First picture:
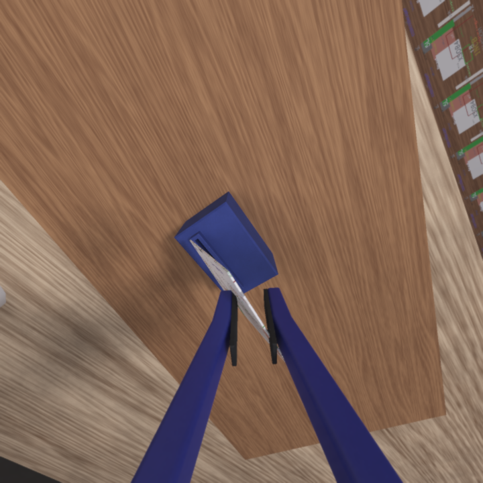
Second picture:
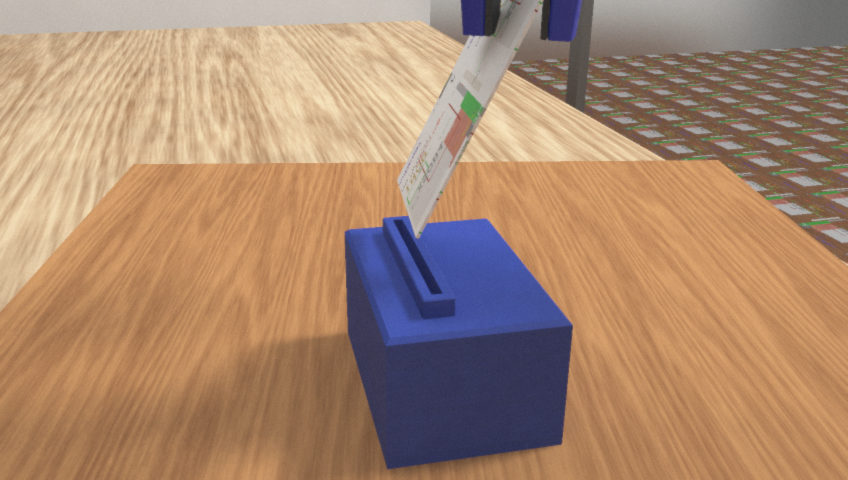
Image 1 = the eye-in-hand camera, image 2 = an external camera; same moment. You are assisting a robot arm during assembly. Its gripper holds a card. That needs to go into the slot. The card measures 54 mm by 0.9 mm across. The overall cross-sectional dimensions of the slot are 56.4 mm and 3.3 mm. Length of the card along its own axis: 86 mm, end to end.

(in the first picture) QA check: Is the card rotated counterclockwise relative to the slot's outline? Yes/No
No

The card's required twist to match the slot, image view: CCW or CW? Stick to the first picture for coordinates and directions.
CCW

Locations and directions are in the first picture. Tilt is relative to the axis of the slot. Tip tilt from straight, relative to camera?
20.1° away from the camera.

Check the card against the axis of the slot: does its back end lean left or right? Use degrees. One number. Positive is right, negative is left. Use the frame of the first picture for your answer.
18.0

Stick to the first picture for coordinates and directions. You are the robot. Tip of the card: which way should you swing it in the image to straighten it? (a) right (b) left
a

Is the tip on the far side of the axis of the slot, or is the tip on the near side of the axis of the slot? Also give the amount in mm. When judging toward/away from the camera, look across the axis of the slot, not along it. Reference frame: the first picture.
3.2 mm to the near side

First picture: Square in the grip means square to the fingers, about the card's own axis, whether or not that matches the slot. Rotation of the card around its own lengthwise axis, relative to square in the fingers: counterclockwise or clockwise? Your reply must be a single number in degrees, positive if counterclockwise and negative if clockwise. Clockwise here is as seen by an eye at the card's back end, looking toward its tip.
27.2
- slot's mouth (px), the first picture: (217, 265)
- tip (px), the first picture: (209, 268)
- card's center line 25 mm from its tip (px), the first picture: (218, 278)
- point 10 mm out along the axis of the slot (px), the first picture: (216, 271)
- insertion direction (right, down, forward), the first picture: [0.00, -0.41, 0.91]
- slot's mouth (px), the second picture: (415, 253)
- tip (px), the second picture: (406, 207)
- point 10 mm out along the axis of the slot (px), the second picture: (415, 222)
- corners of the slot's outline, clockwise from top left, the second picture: (392, 219), (402, 219), (443, 293), (431, 294)
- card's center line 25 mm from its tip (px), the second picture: (443, 134)
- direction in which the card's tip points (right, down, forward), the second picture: [-0.45, 0.85, 0.28]
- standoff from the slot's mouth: 12.8 mm
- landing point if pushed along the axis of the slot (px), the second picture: (406, 245)
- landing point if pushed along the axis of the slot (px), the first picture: (211, 260)

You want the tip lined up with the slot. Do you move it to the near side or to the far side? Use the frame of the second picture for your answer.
near side
